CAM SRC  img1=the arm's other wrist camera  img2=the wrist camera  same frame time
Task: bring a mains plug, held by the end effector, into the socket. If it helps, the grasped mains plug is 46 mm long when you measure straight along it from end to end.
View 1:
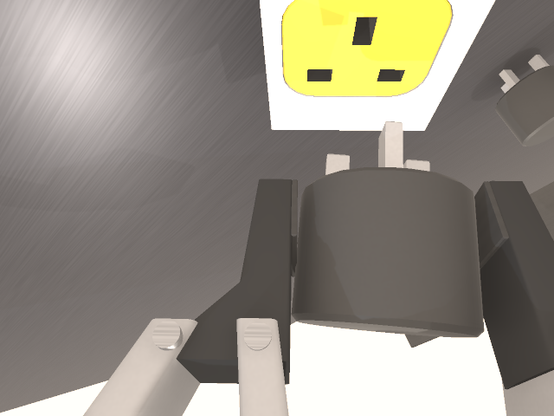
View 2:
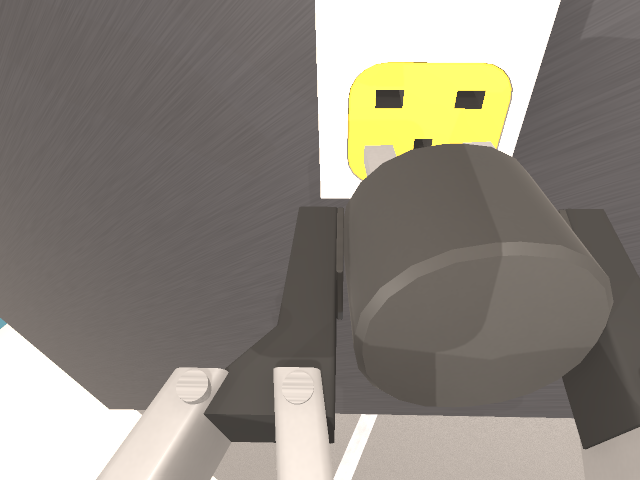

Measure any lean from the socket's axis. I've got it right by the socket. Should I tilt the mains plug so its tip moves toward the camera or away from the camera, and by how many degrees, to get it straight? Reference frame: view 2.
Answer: Tip toward the camera, 3°
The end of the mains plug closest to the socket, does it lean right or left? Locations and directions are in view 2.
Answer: It leans left.
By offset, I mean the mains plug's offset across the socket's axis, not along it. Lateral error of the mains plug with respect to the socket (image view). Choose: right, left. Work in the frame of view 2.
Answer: Left
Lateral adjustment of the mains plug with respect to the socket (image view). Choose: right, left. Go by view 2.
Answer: Right
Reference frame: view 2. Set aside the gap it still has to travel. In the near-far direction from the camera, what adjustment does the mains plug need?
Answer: Move it farther from the camera.
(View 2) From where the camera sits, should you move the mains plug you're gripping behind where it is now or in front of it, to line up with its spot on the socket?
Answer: Behind
